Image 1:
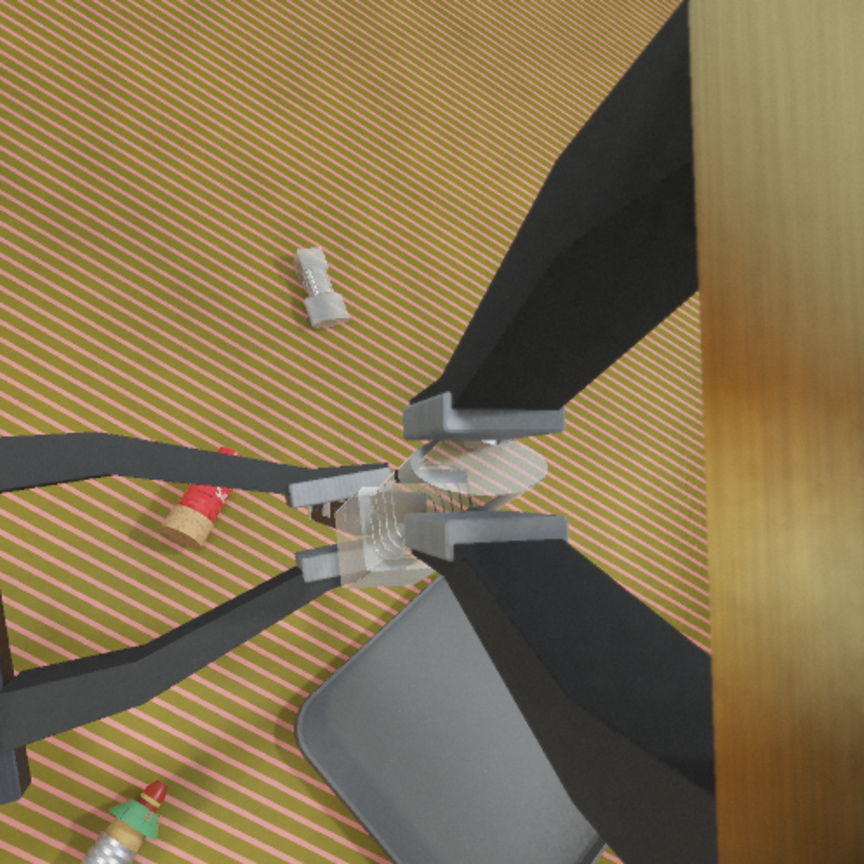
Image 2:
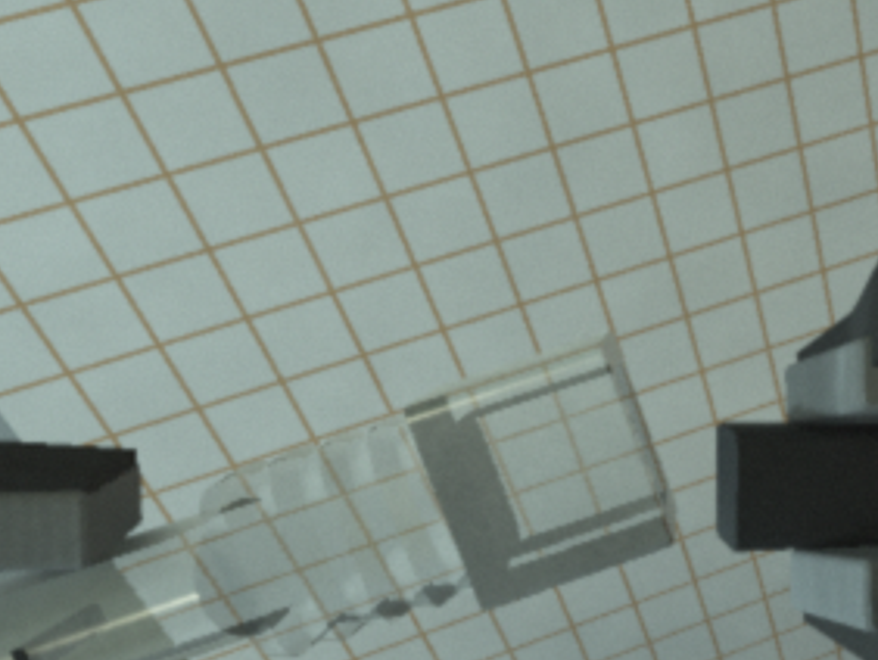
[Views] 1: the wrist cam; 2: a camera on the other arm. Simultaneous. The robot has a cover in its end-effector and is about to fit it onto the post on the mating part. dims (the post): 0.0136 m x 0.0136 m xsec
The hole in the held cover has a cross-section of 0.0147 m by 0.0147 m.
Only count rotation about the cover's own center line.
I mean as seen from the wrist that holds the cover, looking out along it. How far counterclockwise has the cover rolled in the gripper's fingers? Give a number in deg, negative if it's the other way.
-2

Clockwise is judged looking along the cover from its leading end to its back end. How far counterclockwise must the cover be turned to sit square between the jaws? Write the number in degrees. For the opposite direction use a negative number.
-2
